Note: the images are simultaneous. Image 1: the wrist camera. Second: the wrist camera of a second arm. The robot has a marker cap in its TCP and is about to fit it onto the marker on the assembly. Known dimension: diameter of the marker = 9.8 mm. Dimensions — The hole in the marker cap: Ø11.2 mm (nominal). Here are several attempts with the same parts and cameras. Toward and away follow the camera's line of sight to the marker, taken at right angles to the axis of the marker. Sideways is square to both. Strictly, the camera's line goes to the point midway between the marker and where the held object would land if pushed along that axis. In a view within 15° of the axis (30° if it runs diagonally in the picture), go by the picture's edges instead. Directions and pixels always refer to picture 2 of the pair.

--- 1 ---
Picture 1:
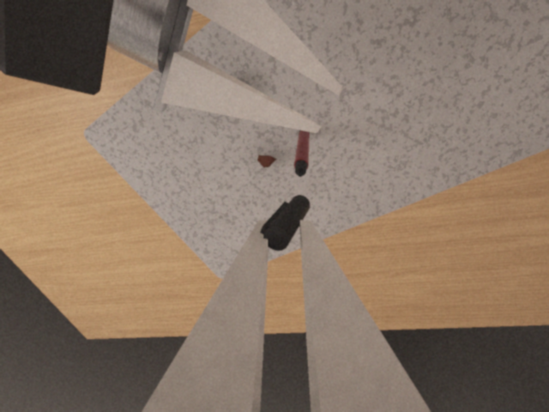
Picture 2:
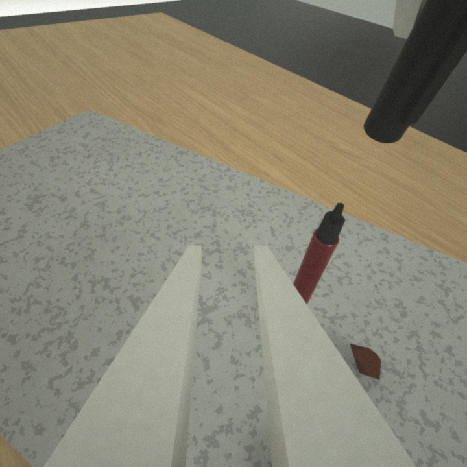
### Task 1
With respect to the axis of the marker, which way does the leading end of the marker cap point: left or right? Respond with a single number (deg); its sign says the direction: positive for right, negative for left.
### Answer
-4.4
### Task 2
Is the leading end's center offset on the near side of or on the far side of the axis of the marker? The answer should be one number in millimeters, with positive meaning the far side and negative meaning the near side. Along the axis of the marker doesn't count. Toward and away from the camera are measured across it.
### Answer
+7

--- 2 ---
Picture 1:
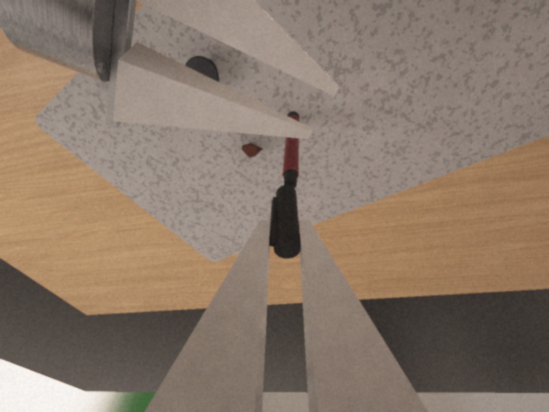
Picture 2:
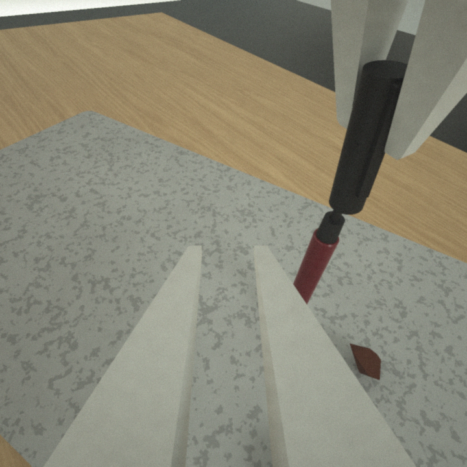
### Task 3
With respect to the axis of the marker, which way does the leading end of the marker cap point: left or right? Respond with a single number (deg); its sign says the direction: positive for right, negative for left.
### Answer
+5.7
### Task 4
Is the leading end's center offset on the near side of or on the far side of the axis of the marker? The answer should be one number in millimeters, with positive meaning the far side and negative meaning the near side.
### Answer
-2
